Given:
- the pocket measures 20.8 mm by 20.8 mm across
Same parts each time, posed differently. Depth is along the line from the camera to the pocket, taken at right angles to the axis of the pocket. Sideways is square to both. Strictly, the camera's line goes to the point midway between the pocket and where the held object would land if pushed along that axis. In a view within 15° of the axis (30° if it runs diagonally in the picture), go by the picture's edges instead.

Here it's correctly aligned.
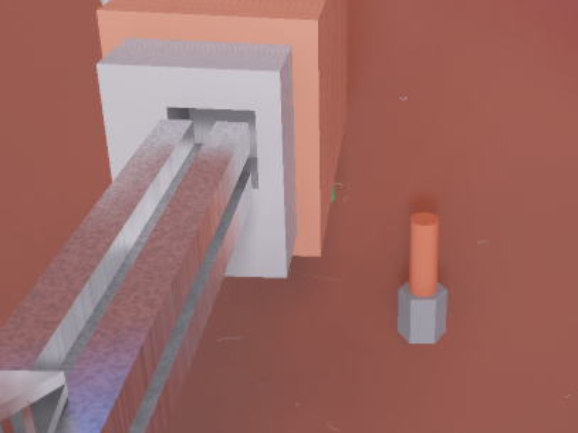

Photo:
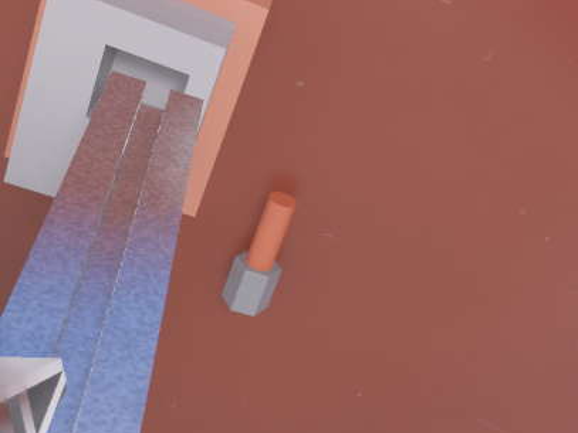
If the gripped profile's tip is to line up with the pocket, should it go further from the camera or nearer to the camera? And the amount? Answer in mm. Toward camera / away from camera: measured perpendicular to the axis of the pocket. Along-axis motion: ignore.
further, 6.2 mm

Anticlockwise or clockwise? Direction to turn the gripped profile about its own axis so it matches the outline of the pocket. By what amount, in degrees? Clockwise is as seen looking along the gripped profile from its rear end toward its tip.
0 degrees

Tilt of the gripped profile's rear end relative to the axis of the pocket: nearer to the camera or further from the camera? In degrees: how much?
0 degrees

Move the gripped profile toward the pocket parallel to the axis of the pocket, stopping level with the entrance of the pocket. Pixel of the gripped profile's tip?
(167, 87)

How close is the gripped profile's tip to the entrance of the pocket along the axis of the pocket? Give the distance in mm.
23.3 mm

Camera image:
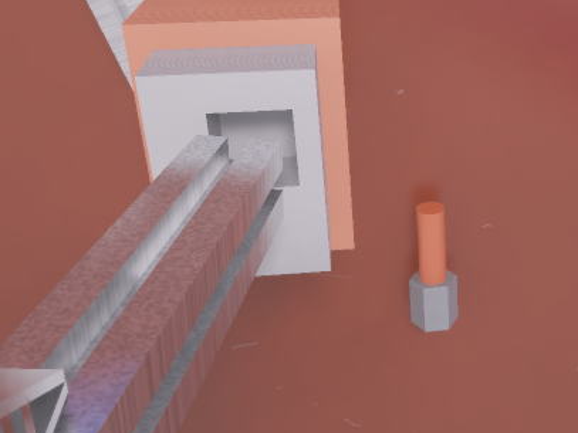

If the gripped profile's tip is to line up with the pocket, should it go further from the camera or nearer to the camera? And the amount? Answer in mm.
nearer, 2.8 mm

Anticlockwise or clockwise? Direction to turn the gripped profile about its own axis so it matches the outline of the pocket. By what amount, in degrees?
anticlockwise, 4 degrees

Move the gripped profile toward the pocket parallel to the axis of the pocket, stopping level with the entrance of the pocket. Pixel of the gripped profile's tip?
(244, 159)

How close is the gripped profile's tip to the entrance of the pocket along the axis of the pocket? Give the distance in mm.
10.7 mm

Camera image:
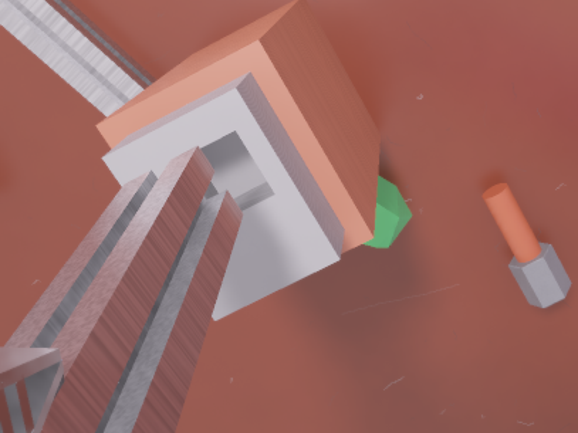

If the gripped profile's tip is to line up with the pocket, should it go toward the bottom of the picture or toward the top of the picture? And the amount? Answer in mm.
down, 4.6 mm

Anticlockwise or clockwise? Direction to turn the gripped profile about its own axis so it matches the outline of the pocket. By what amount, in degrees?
0 degrees

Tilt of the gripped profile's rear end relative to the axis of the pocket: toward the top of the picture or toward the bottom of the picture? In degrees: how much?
down, 1 degree

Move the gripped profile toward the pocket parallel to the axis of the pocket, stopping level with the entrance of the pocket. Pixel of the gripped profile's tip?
(210, 163)

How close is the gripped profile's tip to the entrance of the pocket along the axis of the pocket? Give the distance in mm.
28.8 mm

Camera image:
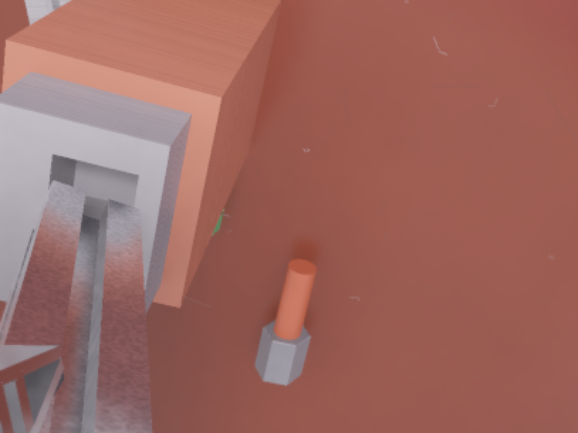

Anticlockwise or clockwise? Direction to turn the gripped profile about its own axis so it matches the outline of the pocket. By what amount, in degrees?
anticlockwise, 12 degrees

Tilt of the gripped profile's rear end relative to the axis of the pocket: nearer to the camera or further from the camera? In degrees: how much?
nearer, 18 degrees

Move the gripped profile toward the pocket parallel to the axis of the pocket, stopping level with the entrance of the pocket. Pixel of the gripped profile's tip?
(102, 204)

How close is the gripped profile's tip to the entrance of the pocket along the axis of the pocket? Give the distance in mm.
15.1 mm

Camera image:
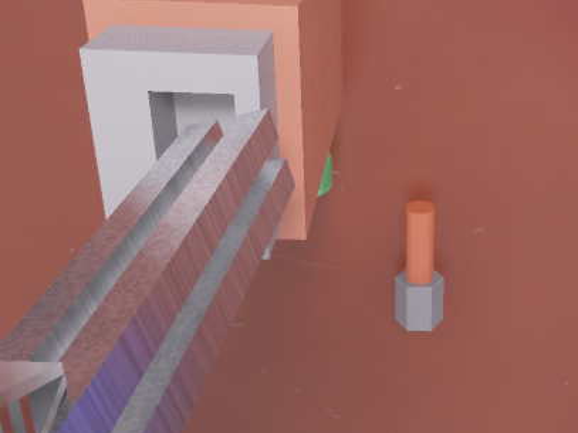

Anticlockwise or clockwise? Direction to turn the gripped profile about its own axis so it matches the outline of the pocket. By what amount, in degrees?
clockwise, 16 degrees

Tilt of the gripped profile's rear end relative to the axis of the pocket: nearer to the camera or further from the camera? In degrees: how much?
further, 3 degrees

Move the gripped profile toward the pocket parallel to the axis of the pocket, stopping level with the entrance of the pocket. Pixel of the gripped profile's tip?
(253, 134)

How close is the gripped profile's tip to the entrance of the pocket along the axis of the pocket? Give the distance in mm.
13.8 mm

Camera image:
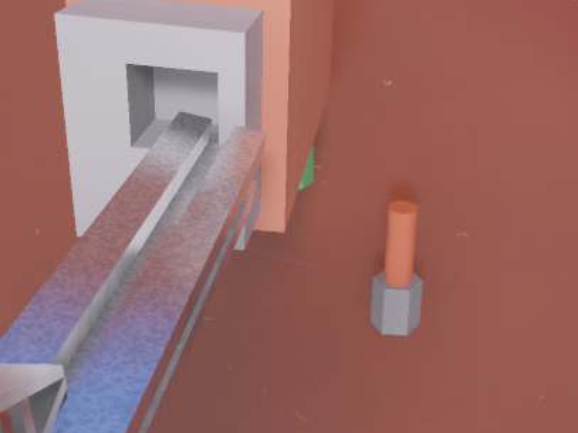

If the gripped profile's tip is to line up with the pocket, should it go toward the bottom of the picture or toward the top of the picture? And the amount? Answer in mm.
up, 10.8 mm

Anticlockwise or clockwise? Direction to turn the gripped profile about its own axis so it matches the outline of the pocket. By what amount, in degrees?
anticlockwise, 10 degrees

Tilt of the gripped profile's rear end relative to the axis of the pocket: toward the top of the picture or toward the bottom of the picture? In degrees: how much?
0 degrees

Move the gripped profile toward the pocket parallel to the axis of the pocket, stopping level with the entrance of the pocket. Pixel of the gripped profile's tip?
(221, 152)

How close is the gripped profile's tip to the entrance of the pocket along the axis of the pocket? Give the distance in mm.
4.7 mm

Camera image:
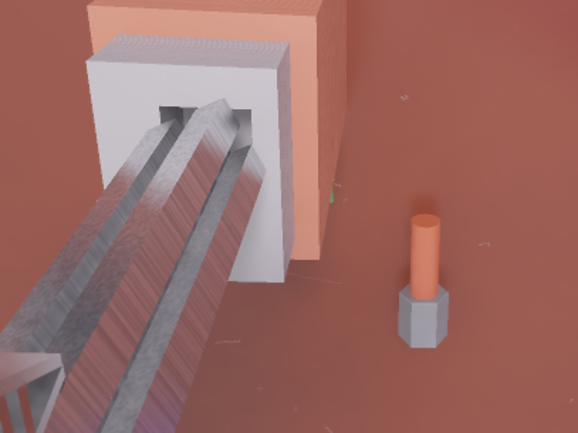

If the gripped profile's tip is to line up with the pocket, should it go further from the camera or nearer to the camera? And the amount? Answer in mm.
further, 0.1 mm

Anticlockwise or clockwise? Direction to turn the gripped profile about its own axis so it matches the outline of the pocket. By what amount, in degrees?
clockwise, 26 degrees

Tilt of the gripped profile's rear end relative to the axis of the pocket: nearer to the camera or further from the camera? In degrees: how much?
further, 1 degree

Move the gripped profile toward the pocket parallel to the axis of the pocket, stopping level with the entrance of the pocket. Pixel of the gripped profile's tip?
(208, 149)

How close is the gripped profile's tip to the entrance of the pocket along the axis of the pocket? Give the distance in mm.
0.5 mm
